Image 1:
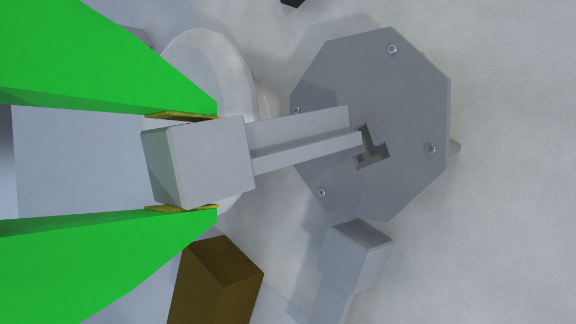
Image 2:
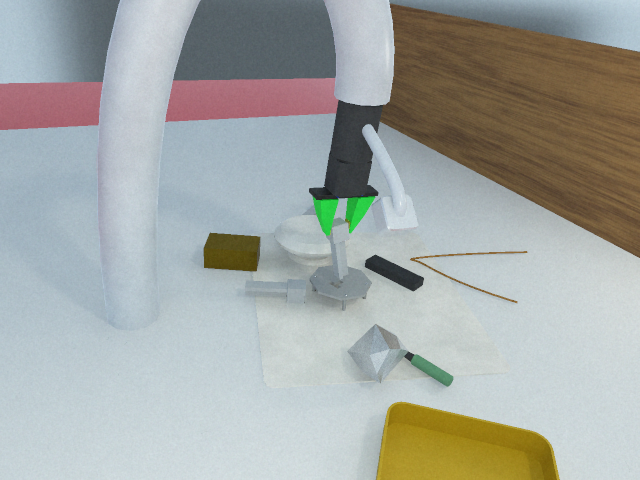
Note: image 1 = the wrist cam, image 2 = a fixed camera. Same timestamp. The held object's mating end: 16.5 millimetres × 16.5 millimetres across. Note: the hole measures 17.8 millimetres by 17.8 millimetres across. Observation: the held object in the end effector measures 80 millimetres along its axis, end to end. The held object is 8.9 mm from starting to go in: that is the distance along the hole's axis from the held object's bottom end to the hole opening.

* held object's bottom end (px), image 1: (344, 125)
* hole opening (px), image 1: (366, 144)
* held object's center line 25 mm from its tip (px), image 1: (300, 135)
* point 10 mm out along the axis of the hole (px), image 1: (352, 144)
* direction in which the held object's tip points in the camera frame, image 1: [0.76, -0.22, 0.61]
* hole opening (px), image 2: (337, 283)
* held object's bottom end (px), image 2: (342, 275)
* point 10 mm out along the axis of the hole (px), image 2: (338, 277)
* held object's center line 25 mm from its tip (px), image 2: (340, 259)
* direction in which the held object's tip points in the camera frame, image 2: [0.12, 0.88, 0.45]
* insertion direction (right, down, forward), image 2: [-0.08, 0.87, 0.48]
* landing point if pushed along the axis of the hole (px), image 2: (341, 280)
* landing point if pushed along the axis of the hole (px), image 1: (357, 125)

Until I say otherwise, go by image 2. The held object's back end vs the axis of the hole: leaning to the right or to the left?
left

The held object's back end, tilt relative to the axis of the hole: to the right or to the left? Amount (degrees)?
left, 11.6°

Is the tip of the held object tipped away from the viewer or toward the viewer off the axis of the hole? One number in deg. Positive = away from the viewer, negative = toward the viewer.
-0.7

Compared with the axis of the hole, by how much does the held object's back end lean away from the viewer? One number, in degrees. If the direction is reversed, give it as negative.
0.7

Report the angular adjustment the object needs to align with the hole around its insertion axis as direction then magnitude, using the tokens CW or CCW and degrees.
CCW 20.0

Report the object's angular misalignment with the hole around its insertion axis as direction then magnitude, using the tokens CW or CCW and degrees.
CW 20.0

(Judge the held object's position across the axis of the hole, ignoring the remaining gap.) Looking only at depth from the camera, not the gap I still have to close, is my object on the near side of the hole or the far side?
It's on the far side.

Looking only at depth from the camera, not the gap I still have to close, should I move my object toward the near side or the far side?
Toward the near side.

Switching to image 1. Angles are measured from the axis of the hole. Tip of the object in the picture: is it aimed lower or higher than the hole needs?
higher
